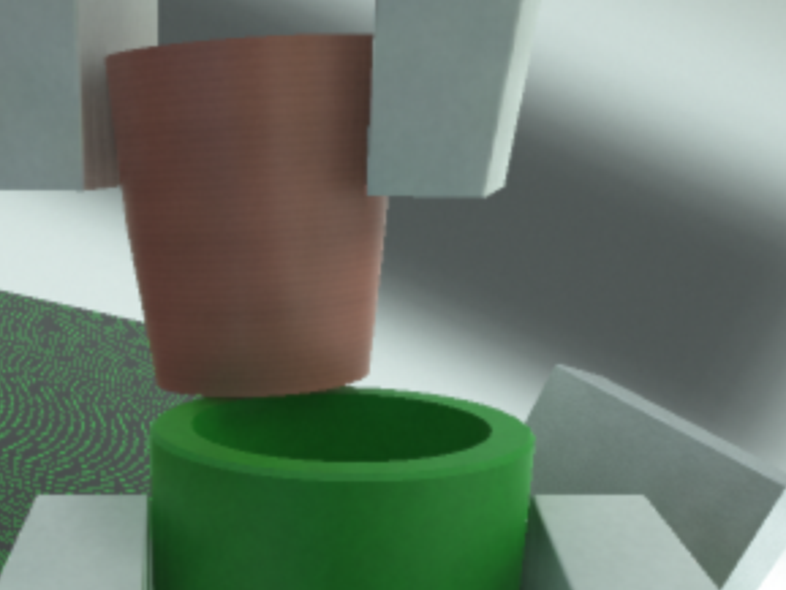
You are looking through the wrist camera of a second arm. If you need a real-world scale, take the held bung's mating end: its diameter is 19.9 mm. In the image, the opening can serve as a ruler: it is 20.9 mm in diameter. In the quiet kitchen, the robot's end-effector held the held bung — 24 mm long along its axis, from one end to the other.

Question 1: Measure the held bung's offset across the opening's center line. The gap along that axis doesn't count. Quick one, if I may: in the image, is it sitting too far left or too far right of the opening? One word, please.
left
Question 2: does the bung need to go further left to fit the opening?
no
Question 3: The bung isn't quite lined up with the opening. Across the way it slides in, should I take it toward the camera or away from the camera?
toward
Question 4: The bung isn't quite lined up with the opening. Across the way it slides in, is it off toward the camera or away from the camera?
away
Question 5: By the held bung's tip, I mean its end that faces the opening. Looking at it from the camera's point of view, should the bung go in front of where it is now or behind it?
front
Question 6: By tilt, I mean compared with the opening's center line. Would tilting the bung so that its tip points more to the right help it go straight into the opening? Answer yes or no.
no
